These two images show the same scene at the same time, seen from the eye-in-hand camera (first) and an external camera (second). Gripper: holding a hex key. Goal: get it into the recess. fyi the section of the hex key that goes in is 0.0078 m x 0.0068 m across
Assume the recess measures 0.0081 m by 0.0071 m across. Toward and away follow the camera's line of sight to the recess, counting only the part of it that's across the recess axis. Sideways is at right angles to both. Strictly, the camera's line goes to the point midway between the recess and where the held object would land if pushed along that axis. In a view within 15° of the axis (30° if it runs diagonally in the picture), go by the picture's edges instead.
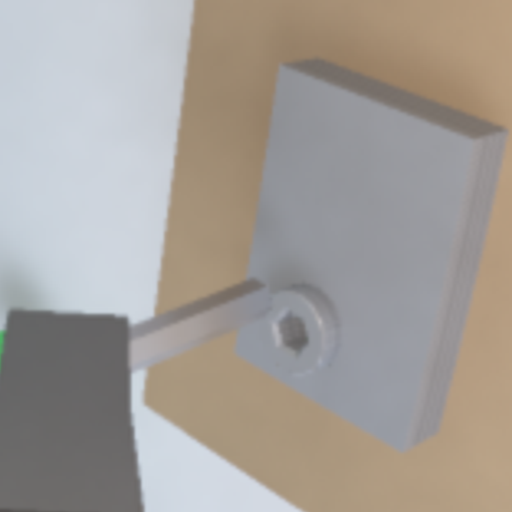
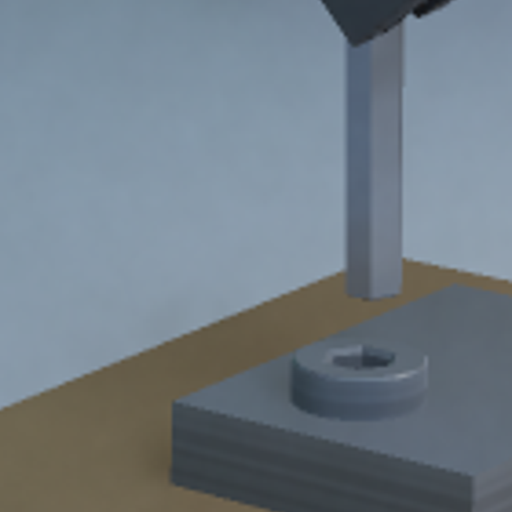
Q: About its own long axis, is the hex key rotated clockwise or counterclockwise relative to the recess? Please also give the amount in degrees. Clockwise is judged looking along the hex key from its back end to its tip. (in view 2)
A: counterclockwise, 1°
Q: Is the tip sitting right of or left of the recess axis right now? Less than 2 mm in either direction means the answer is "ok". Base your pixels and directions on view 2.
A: ok
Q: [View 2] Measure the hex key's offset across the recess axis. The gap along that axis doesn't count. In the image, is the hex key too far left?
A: No
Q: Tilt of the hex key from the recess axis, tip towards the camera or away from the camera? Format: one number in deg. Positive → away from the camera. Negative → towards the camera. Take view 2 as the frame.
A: 2
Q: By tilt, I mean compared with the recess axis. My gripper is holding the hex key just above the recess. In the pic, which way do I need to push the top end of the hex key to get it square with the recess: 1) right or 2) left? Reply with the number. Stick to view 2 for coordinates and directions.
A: 1
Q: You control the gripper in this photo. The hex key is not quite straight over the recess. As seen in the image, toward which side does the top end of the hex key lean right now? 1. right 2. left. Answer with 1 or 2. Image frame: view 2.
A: 2
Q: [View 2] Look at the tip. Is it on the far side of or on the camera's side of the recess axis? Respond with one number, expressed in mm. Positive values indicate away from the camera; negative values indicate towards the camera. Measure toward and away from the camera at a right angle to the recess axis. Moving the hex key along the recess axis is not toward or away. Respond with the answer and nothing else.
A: 9
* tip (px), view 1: (260, 297)
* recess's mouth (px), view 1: (290, 333)
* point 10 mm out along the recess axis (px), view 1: (254, 347)
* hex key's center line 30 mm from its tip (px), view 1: (139, 346)
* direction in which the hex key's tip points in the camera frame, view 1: [0.76, -0.14, 0.63]
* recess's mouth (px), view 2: (359, 357)
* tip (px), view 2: (373, 291)
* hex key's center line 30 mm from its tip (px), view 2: (374, 70)
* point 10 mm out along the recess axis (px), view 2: (362, 283)
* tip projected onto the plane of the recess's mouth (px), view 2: (371, 336)
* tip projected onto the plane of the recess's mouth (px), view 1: (282, 289)
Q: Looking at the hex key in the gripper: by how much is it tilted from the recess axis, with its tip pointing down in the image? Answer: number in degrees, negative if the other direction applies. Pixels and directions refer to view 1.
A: -2
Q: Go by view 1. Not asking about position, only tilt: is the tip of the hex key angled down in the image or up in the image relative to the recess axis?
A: up
